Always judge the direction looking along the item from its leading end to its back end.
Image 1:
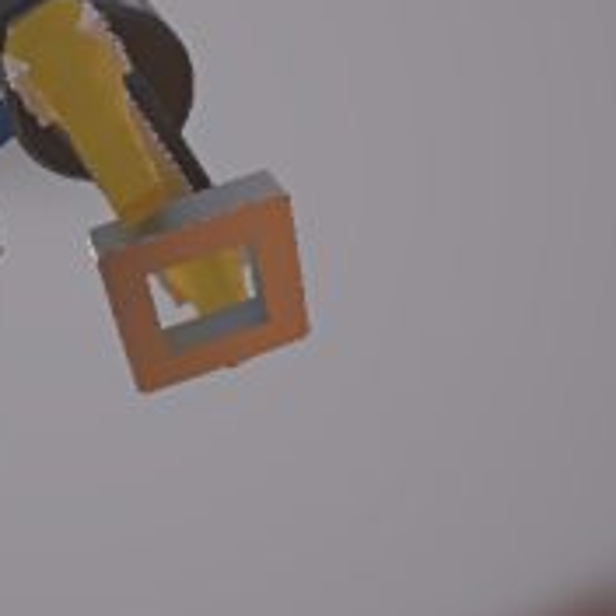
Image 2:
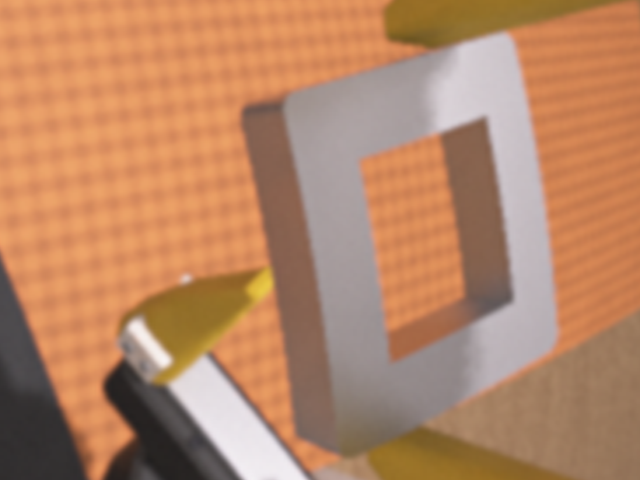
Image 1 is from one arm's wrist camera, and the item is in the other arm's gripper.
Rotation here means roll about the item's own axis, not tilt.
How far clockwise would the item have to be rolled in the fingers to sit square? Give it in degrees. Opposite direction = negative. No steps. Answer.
-16
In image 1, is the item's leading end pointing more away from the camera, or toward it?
toward
